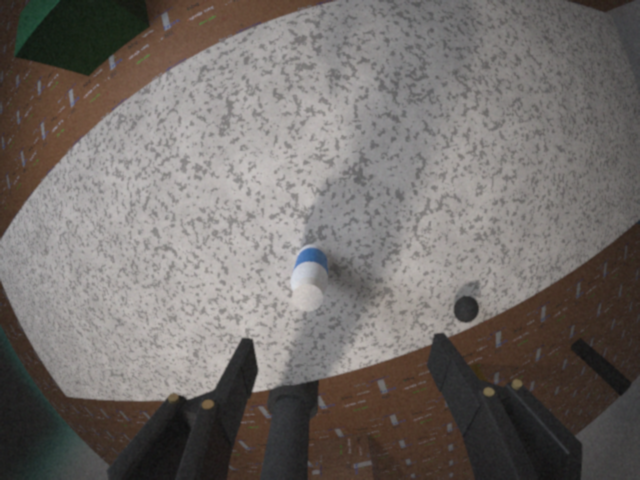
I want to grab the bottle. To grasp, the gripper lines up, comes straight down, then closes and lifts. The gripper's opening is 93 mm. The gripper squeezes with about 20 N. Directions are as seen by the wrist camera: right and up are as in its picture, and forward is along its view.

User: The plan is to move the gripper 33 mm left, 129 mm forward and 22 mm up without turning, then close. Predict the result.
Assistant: It's held firmly, and lifts cleanly.
